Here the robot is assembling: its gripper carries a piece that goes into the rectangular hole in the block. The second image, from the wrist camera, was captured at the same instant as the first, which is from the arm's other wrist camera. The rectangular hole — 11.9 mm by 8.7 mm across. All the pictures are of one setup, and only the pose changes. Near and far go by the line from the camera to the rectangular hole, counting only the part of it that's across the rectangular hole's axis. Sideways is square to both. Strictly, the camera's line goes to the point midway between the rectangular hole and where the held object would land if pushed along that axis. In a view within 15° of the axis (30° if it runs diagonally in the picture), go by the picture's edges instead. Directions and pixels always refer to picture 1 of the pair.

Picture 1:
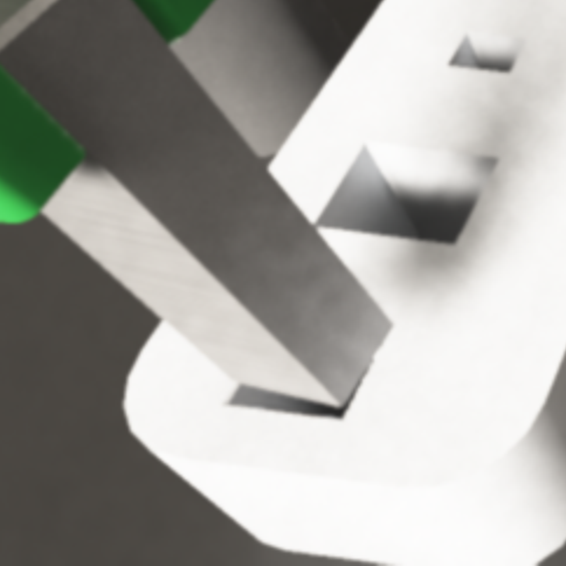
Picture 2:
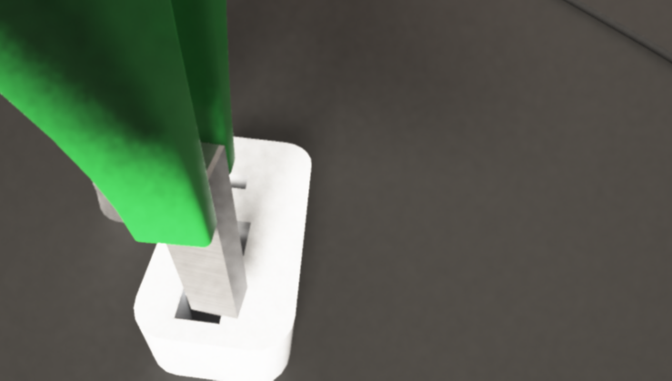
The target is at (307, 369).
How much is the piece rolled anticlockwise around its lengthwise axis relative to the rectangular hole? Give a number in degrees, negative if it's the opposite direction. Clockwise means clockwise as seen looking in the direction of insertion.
-6.3

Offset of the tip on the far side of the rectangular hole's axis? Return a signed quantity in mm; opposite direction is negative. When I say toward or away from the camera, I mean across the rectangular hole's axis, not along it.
-7

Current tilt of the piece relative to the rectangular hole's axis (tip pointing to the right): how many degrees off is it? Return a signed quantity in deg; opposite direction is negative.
2.4

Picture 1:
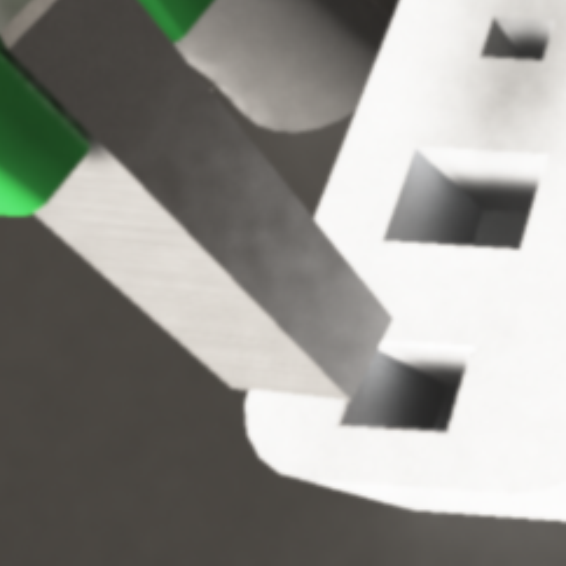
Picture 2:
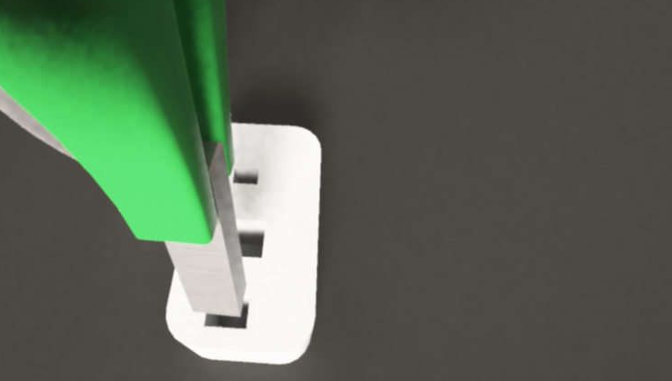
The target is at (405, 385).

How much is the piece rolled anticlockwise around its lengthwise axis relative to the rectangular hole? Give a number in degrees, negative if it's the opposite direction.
-2.5

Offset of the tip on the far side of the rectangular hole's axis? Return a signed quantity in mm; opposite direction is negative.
-2

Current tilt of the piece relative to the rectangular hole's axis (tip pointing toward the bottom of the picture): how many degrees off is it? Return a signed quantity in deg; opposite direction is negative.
11.6

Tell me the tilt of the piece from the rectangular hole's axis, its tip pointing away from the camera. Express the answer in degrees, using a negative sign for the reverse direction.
-5.0

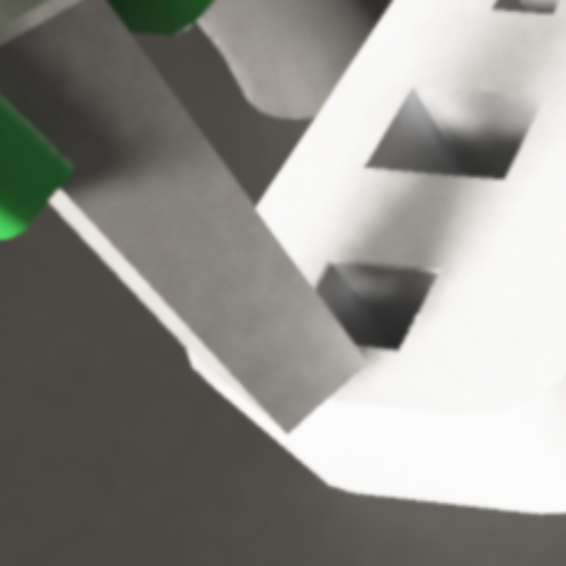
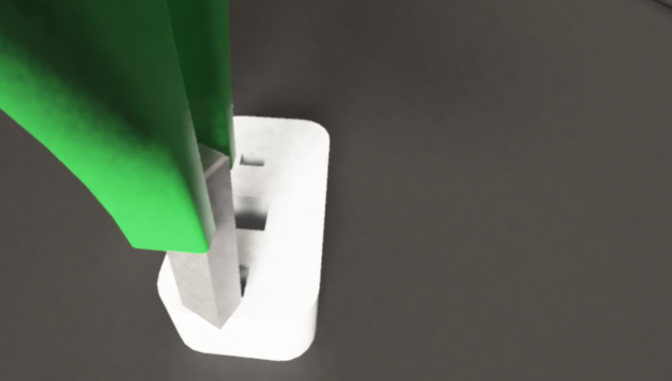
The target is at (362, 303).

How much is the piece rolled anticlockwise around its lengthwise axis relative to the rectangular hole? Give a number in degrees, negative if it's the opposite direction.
-25.3

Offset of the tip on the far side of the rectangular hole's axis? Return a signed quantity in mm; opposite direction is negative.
-5

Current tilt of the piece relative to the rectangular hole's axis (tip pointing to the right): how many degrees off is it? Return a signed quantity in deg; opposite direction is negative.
-3.2

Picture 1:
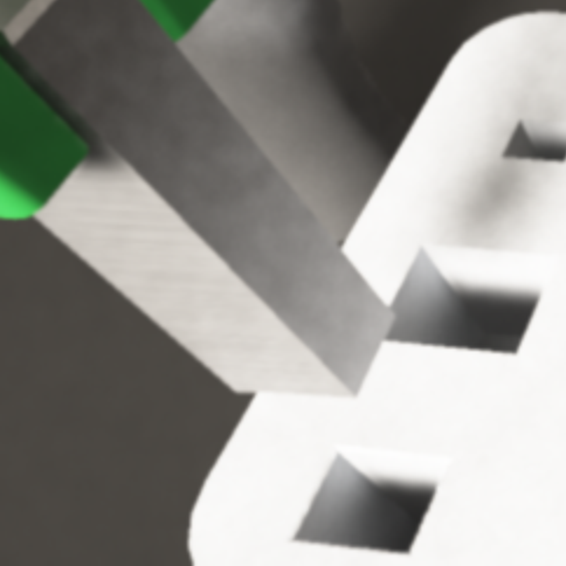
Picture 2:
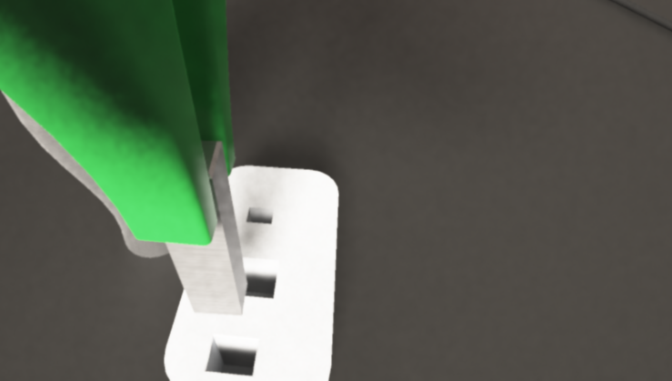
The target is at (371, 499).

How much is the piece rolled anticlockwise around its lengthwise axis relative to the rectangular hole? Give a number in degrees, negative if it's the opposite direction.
2.4

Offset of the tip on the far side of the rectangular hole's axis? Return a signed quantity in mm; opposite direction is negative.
6

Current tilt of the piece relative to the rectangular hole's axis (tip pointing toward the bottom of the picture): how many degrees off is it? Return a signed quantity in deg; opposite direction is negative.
0.0

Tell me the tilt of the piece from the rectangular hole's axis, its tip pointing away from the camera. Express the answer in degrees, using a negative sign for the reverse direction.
0.0

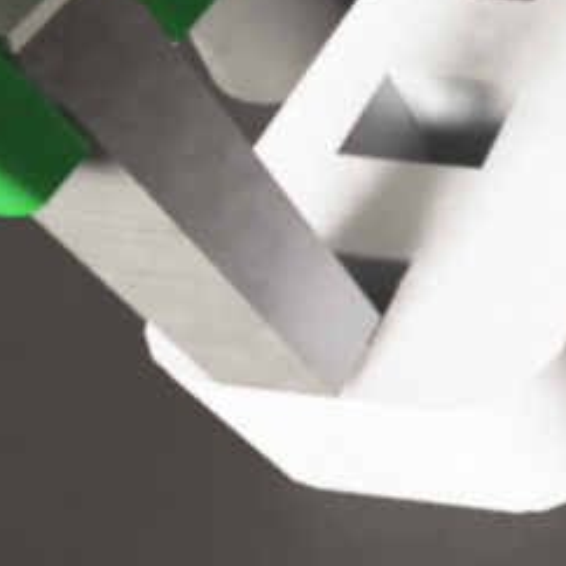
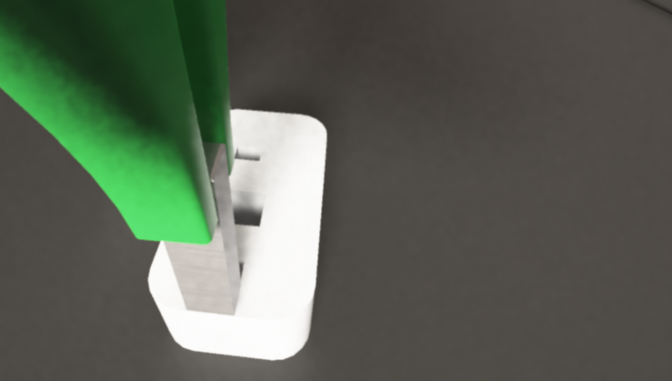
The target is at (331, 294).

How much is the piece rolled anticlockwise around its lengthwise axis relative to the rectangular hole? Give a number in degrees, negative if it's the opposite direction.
0.0

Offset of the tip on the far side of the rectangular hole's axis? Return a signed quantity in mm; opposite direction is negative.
-4

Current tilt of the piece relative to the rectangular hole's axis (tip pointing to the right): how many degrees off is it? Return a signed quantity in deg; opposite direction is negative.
-0.6

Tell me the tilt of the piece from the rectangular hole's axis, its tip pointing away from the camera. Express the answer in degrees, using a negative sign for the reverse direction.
0.9
